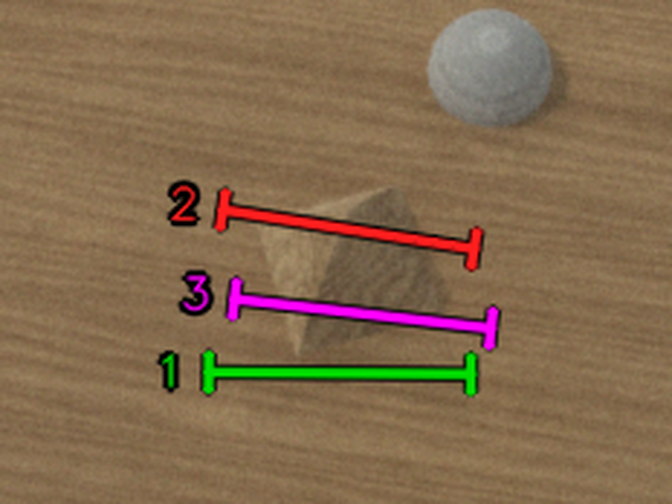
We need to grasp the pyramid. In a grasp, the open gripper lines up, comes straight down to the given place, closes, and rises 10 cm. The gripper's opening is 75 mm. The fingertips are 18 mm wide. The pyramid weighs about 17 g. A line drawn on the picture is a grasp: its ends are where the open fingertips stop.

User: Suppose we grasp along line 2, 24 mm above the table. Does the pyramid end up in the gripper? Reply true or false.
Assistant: false
